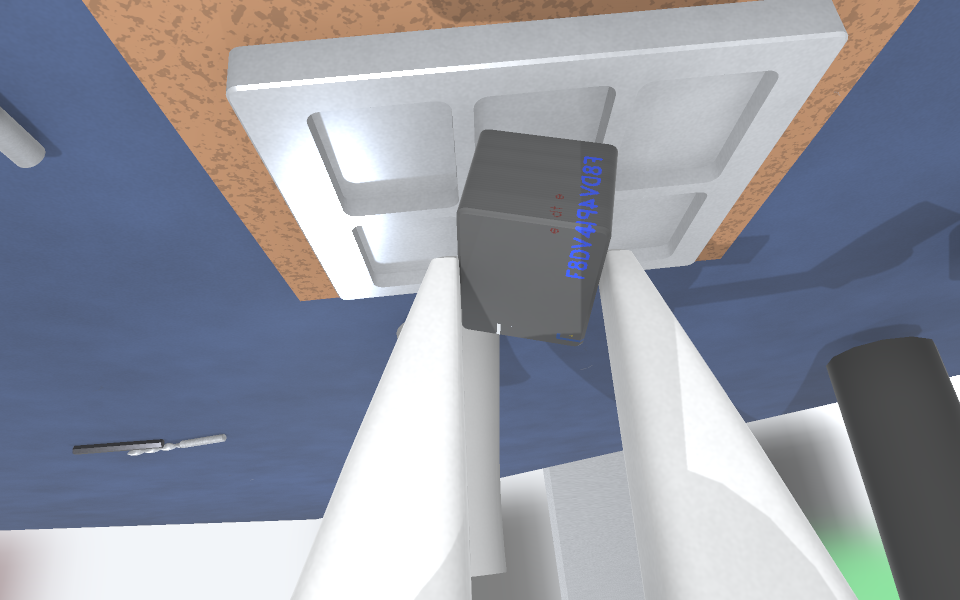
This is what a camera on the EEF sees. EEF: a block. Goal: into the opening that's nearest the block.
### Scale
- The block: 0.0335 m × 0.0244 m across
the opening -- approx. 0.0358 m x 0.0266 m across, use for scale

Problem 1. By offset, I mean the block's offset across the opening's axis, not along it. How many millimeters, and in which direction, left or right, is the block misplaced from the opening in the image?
1.4 mm, left
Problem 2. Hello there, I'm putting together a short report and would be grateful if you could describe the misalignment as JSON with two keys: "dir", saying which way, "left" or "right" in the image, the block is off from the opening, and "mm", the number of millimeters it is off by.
{"dir": "left", "mm": 1.4}
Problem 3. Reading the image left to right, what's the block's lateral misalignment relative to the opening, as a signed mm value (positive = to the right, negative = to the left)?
-1.4 mm
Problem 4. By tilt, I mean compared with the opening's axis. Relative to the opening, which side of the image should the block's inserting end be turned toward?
Left
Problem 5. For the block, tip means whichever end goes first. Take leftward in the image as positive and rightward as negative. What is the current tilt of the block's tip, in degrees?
-14°
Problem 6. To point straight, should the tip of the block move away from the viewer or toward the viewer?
toward
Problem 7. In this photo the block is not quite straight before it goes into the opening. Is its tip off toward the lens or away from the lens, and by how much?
Away from the lens, 17°
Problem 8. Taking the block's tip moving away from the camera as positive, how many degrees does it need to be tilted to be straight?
-17°
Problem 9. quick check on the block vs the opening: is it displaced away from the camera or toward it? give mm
toward the camera, 2.7 mm
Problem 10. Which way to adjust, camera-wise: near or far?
Far.
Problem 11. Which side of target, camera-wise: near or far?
Near.
